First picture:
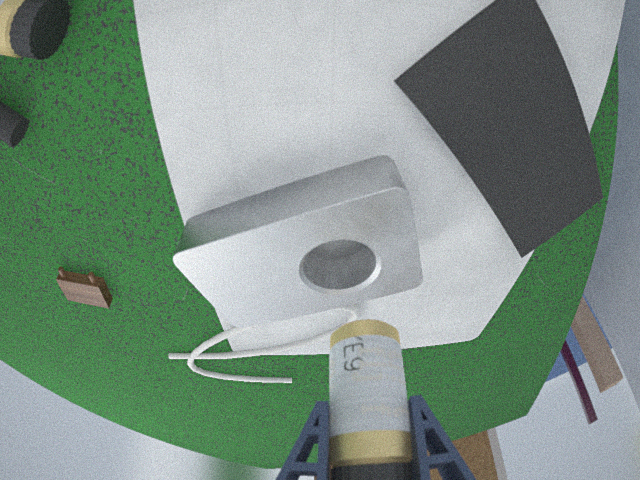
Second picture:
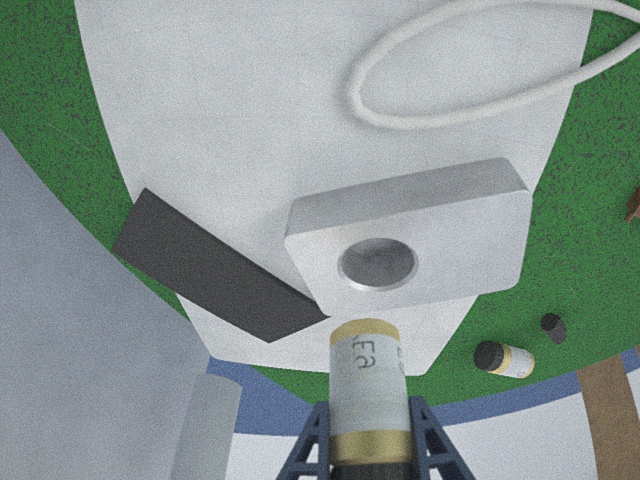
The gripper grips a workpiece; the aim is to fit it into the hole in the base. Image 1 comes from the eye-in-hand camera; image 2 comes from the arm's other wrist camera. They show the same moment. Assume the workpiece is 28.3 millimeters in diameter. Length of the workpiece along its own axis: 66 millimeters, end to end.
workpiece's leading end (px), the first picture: (364, 334)
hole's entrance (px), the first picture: (340, 269)
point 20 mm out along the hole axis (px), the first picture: (344, 303)
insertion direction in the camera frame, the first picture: [-0.04, -0.68, 0.74]
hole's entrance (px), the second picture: (378, 267)
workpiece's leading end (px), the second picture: (364, 333)
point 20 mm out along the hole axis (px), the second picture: (379, 302)
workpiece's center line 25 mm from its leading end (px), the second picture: (367, 391)
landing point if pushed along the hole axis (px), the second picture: (364, 266)
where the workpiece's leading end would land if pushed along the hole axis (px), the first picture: (354, 269)
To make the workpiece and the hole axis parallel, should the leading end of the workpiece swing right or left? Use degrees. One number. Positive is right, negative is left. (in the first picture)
-4
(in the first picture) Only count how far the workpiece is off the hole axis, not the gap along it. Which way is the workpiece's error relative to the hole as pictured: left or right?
Right
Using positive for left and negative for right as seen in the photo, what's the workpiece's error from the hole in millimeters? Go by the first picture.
-6.7 mm
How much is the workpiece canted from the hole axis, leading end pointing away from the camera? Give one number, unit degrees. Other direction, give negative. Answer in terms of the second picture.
0
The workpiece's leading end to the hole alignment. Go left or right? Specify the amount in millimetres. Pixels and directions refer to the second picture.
6.7 mm right
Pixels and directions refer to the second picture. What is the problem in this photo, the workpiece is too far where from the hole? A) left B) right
A
